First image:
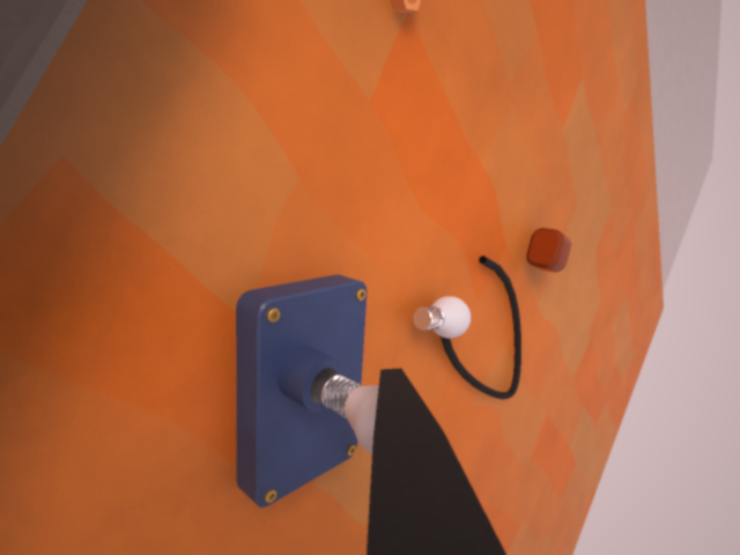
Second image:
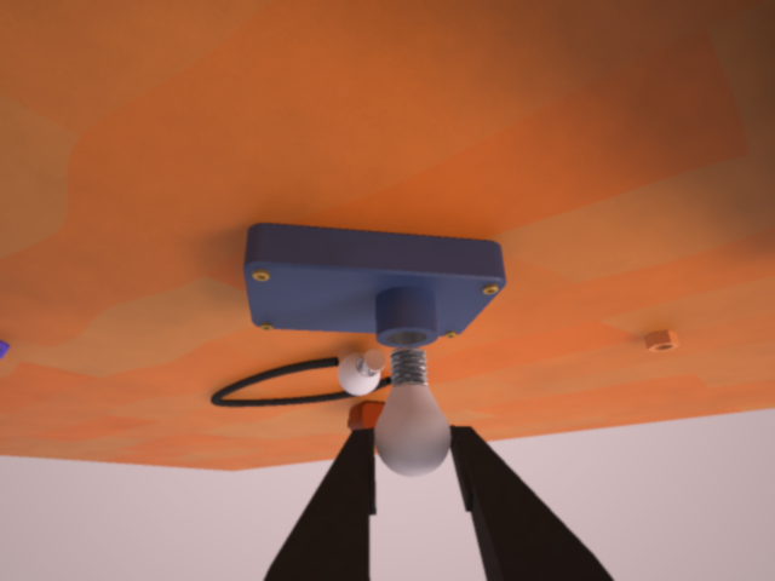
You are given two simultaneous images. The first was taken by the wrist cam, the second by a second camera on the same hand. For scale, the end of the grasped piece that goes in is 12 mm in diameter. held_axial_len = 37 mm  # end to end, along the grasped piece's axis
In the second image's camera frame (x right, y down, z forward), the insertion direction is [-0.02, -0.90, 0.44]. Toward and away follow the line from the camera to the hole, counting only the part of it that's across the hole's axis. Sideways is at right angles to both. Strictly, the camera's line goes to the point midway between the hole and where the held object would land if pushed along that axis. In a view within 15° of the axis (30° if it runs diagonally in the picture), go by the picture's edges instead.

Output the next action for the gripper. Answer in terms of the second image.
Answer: It's lined up and straight, so guide it straight in.
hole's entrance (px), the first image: x=324, y=385
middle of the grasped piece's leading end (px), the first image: x=333, y=390
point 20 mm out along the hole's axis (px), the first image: x=365, y=407
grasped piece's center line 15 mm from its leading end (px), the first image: x=364, y=407
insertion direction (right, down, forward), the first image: [-0.73, -0.20, 0.66]
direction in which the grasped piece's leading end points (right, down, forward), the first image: [-0.73, -0.19, 0.66]
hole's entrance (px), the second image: x=407, y=338
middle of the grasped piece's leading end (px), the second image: x=407, y=352
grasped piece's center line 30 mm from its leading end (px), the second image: x=413, y=450
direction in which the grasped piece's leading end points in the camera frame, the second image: [-0.03, -0.90, 0.44]
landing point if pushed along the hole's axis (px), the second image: x=407, y=338
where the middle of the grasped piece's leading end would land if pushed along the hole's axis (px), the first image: x=323, y=385
